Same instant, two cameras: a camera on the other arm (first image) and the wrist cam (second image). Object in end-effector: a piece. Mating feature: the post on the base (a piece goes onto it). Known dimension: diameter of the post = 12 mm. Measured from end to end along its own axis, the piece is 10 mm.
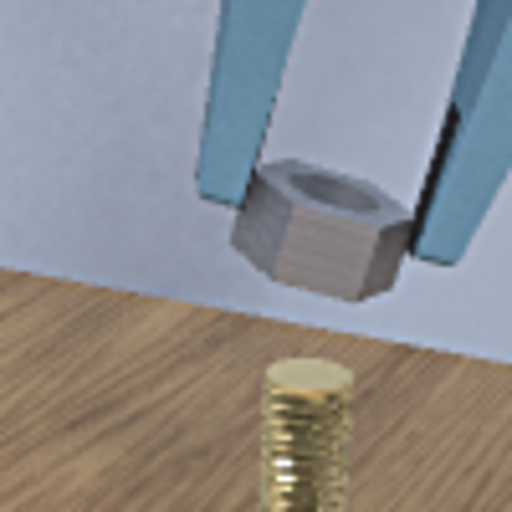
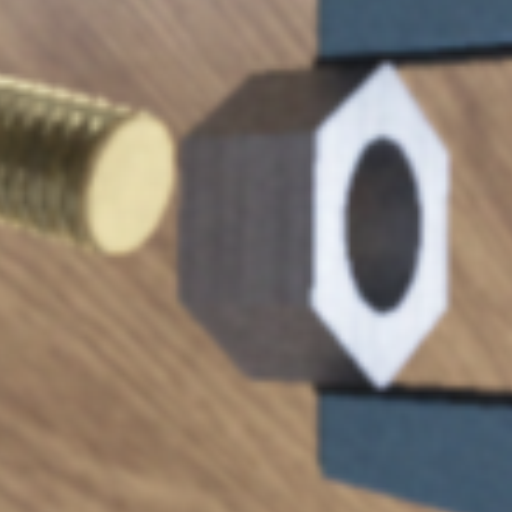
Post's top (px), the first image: [308, 373]
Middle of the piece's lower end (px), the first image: [310, 267]
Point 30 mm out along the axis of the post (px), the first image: [320, 142]
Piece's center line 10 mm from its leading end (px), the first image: [333, 194]
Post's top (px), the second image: [132, 186]
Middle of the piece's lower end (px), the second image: [246, 225]
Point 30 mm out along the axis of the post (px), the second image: [506, 288]
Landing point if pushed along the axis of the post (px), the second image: [101, 185]
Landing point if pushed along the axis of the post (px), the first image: [306, 361]
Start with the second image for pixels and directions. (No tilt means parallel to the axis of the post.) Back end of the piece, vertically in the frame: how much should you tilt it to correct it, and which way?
14°, down
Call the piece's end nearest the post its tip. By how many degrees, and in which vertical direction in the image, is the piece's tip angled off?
14° down
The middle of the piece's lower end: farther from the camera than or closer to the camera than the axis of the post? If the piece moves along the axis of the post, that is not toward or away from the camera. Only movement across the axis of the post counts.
Closer
